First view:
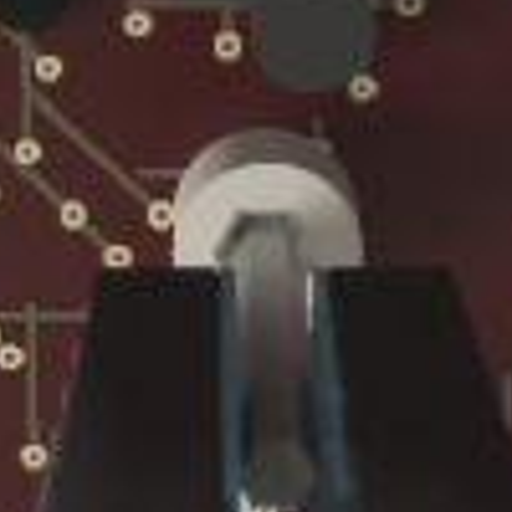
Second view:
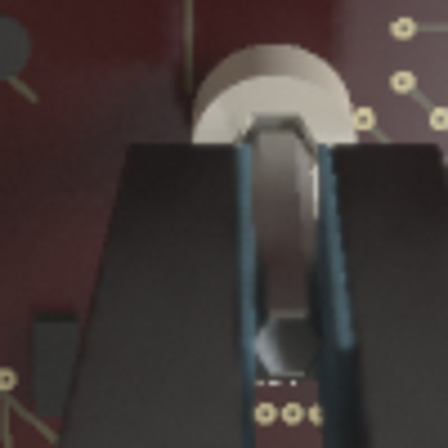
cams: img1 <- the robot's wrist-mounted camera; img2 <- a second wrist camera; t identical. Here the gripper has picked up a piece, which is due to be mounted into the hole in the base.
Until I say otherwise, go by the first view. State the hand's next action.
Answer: It's lined up and straight, so guide it straight in.
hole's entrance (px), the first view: (267, 252)
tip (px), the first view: (265, 262)
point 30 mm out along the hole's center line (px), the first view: (280, 459)
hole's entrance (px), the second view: (274, 153)
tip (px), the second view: (276, 157)
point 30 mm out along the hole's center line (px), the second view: (284, 336)
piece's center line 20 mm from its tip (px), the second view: (283, 273)
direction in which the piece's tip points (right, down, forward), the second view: [0.00, -0.30, 0.96]
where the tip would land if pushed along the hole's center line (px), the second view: (276, 150)
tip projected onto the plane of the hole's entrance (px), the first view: (264, 255)
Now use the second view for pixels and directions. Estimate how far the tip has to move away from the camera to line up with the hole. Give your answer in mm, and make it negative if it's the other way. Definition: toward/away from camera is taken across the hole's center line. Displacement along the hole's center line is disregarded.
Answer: 0.2
